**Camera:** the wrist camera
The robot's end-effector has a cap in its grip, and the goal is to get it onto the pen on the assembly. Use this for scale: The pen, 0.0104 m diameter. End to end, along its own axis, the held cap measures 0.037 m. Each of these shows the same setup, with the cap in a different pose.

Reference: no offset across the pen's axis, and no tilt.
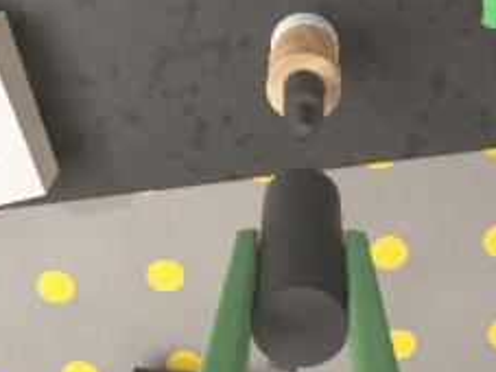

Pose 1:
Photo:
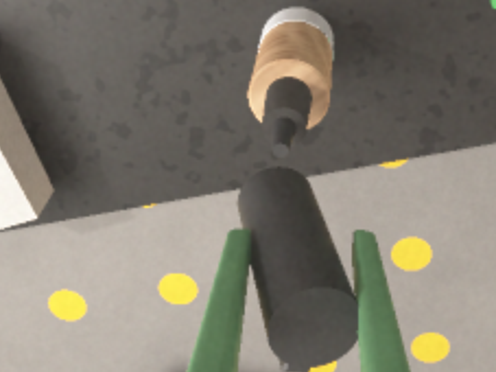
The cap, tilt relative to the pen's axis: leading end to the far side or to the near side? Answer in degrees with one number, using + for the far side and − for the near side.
4
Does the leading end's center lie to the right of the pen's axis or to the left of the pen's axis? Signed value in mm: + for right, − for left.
0.5
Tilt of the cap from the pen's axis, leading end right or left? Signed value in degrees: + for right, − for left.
-13
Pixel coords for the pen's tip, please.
(280,150)
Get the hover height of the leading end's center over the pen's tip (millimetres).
13.0 mm

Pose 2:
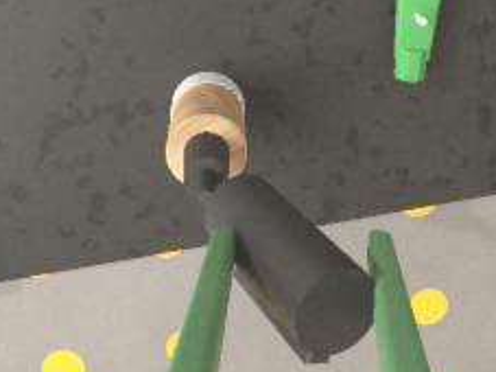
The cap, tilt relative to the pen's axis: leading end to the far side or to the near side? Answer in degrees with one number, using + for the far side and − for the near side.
-1
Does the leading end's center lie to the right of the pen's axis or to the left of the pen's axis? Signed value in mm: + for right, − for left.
6.4
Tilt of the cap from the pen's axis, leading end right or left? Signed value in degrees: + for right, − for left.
-21
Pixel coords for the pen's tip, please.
(205,197)
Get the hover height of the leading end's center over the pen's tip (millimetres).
13.0 mm

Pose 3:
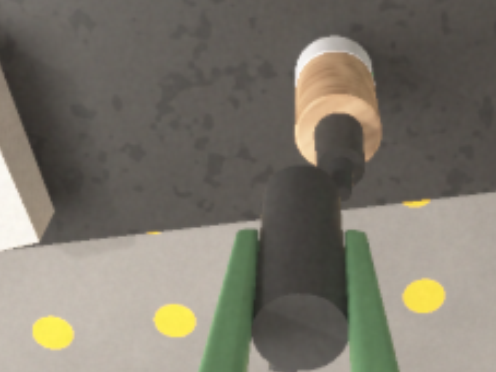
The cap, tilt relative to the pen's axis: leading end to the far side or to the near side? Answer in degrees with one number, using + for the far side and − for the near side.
0
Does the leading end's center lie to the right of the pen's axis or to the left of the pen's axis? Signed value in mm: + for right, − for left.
-7.6
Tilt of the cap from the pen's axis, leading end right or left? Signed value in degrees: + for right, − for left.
0
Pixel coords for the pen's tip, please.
(342,194)
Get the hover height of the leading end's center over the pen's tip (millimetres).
0.1 mm

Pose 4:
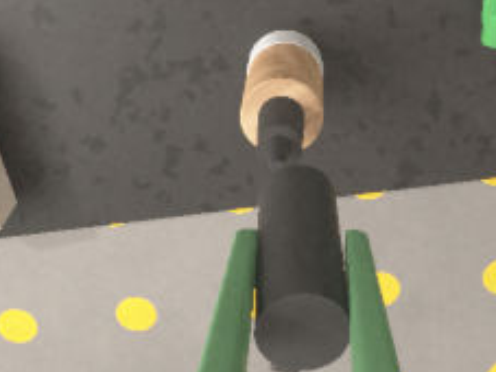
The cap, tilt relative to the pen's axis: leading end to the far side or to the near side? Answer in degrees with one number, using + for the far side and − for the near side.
-2
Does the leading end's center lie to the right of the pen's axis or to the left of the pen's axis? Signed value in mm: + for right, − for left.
4.0
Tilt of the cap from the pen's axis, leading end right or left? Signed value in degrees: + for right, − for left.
-2
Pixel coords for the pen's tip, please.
(277,168)
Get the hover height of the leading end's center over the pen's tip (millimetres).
8.4 mm

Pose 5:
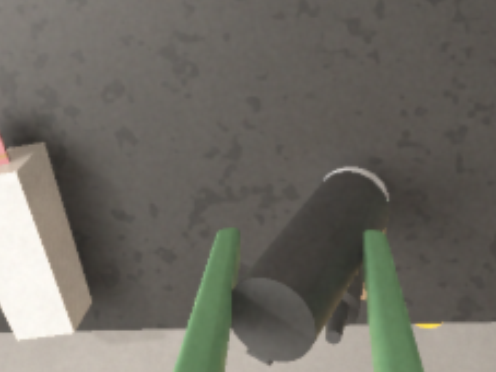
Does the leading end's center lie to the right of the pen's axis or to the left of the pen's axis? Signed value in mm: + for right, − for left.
0.2
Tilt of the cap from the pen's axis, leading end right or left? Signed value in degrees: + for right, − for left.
15
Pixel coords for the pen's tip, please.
(333,337)
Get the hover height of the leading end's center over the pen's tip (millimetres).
2.3 mm

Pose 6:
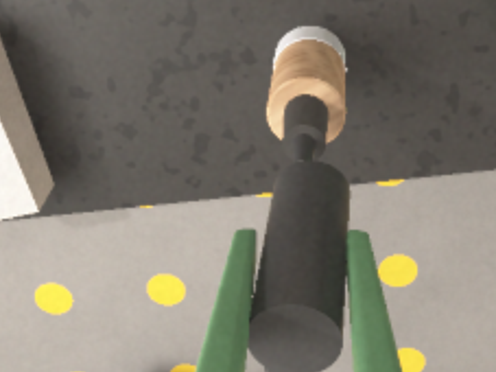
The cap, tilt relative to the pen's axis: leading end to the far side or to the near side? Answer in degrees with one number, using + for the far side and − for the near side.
-4
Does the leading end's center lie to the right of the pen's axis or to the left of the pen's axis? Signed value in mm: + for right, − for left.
2.2
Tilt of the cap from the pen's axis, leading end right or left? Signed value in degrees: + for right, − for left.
2
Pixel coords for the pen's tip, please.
(302,166)
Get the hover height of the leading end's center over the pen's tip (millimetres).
16.8 mm

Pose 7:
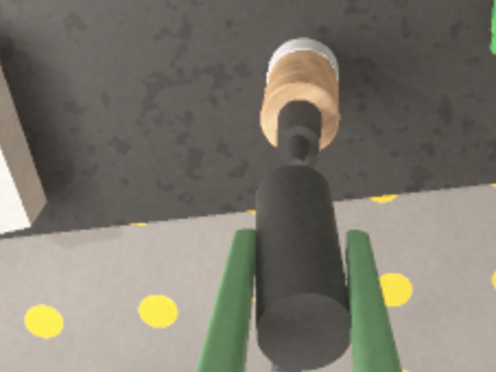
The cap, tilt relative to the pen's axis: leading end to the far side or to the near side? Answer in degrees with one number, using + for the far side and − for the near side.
-3
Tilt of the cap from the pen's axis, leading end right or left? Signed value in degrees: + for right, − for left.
-5
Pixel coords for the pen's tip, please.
(296,165)
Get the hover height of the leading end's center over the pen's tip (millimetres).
17.8 mm
